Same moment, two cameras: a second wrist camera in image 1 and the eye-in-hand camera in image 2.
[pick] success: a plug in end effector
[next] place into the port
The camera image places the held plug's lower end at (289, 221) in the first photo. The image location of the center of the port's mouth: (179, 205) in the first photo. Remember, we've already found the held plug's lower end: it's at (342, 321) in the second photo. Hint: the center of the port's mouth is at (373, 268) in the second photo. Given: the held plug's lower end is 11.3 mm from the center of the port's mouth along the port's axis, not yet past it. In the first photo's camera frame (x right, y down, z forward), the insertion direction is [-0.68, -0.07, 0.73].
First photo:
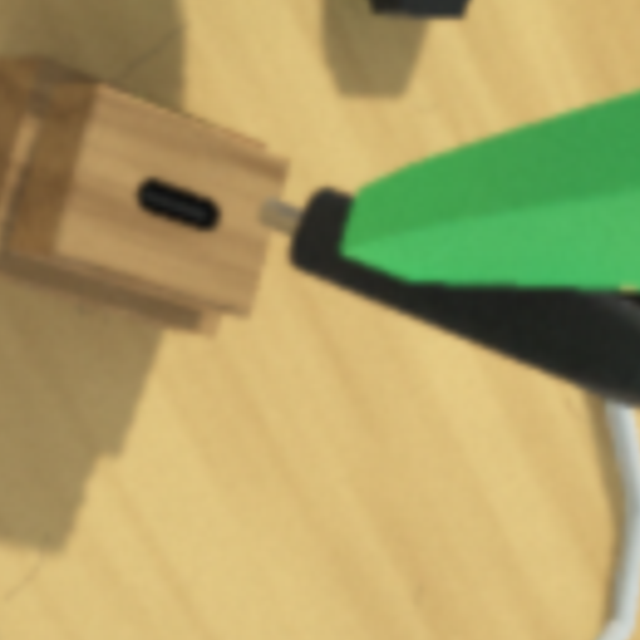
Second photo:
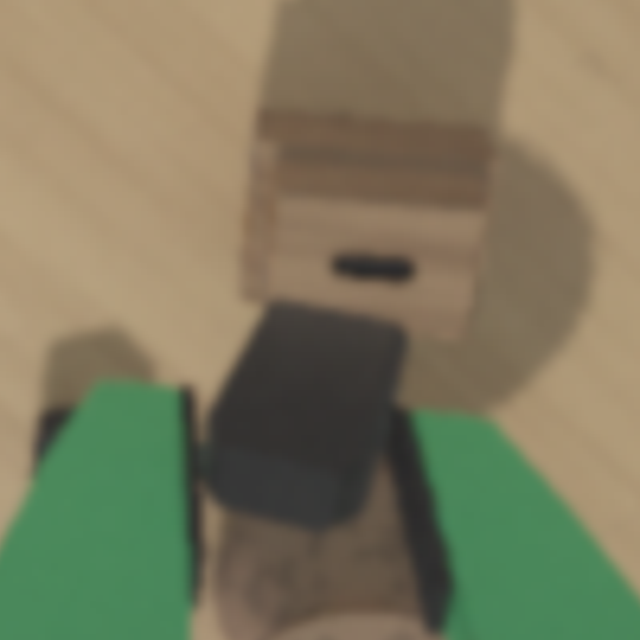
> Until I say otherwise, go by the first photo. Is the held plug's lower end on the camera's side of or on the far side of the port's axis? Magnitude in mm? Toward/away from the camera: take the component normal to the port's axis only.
Far side, 3.9 mm
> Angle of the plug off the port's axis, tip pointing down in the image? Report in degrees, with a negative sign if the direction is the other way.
-13
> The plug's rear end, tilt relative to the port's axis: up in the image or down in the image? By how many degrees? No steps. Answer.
Down, 13°
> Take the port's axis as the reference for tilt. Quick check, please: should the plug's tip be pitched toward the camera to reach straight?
No
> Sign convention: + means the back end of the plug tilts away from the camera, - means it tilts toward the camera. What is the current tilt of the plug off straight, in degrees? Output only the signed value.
+10
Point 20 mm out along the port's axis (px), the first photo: (312, 214)
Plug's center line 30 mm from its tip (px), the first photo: (555, 326)
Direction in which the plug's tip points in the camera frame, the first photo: [-0.76, -0.29, 0.59]
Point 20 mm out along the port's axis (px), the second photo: (392, 369)
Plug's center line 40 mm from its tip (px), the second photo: (276, 482)
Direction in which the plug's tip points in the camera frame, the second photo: [0.31, -0.17, 0.94]
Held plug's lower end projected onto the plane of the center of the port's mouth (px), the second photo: (334, 266)
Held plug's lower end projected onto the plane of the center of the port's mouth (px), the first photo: (216, 215)
